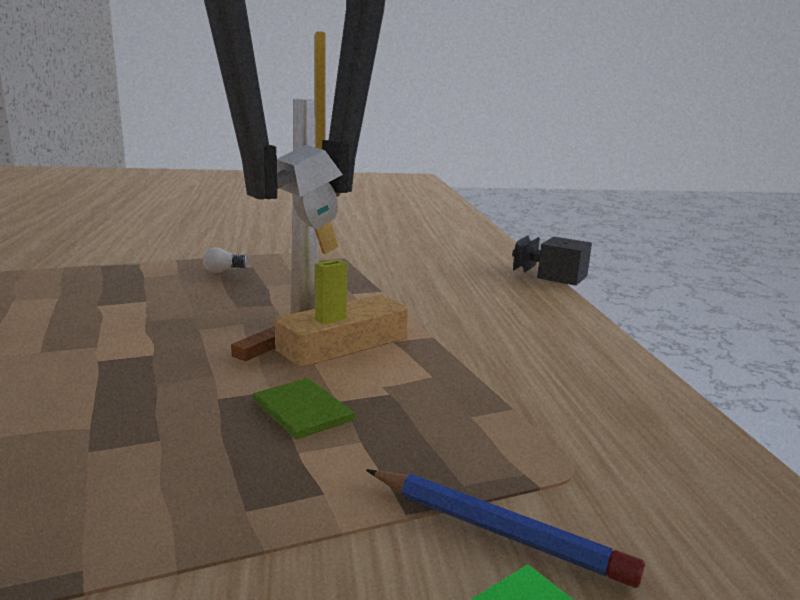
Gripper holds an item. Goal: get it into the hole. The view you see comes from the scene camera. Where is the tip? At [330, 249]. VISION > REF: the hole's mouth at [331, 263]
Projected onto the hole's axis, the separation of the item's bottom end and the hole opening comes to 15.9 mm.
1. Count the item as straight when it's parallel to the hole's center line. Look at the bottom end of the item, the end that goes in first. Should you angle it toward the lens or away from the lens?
toward

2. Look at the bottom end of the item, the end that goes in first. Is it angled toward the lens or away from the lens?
away
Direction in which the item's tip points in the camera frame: [0.21, 0.81, 0.55]

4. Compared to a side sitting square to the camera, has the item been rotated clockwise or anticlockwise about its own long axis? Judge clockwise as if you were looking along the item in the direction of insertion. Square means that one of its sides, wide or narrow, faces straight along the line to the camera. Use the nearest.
Anticlockwise

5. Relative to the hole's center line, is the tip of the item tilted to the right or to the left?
Right

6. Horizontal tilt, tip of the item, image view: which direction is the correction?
Left
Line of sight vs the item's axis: 62°

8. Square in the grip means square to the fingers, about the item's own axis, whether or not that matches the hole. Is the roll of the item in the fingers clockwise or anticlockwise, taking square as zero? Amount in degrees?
3° anticlockwise

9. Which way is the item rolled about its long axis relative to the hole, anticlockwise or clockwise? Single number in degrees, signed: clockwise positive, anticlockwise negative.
1
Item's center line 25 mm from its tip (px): [317, 208]

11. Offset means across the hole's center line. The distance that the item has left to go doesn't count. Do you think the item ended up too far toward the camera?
Yes
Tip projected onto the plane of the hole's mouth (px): [330, 278]
